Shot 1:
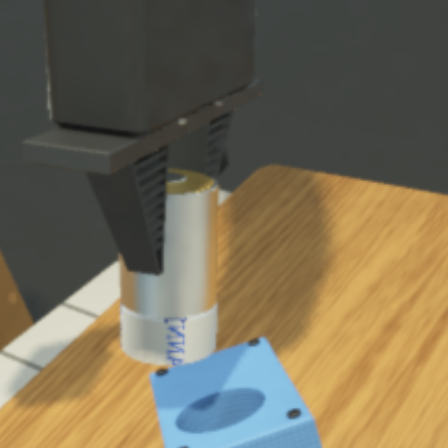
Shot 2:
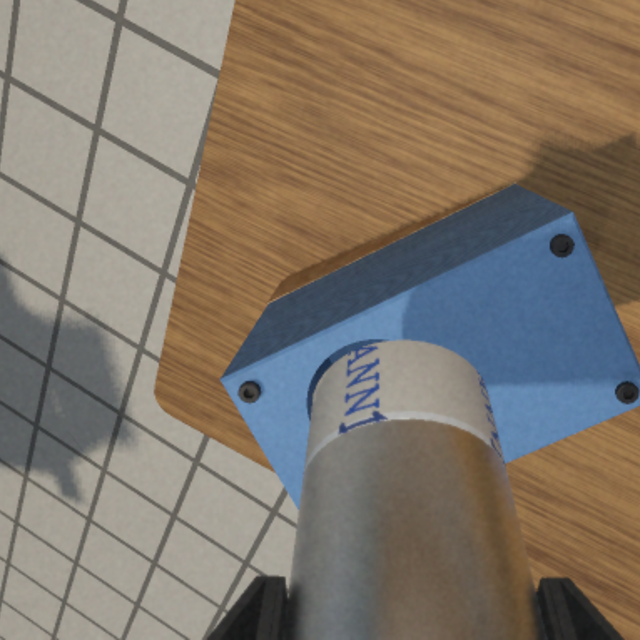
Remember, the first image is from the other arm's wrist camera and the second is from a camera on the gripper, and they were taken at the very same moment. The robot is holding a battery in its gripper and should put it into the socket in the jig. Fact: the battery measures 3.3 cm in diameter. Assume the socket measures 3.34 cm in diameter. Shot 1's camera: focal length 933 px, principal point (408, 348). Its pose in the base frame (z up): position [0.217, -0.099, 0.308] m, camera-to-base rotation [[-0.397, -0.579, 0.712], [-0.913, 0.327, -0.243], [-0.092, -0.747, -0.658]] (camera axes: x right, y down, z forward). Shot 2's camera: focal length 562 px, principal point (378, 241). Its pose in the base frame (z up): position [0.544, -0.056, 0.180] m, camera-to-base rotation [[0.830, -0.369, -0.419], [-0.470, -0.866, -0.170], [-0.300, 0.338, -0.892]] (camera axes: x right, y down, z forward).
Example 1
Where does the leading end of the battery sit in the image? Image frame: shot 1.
(169, 345)
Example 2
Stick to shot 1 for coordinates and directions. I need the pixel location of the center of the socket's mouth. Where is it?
(220, 409)
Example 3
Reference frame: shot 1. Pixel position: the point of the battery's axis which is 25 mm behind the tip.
(168, 280)
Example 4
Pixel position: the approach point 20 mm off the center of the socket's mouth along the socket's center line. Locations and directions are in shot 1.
(204, 360)
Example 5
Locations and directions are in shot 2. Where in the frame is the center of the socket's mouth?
(376, 405)
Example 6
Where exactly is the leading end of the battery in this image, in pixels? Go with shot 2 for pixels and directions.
(400, 407)
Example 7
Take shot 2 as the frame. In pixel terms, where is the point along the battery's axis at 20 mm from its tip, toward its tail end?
(405, 503)
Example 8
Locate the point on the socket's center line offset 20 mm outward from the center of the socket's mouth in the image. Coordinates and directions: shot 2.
(375, 454)
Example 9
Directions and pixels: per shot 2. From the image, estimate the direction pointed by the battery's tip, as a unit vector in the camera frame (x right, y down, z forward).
[-0.01, -0.50, 0.87]
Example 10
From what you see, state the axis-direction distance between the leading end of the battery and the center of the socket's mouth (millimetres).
26
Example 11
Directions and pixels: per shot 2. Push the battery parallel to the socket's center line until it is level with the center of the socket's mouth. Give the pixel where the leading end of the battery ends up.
(397, 352)
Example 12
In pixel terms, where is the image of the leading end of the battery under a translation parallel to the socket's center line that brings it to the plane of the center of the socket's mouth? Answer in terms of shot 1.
(190, 407)
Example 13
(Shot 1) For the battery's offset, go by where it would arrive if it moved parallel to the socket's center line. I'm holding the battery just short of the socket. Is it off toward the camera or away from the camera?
It's off away from the camera.
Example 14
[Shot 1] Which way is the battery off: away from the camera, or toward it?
away
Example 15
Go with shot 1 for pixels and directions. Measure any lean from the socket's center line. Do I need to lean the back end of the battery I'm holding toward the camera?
No.
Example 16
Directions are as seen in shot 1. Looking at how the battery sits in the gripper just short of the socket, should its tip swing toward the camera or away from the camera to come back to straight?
Its tip should swing 7.1° toward the camera.
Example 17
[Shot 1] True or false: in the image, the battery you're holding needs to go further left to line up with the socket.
False
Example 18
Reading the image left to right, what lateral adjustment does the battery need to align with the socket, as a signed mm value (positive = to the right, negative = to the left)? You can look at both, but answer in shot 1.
+10 mm
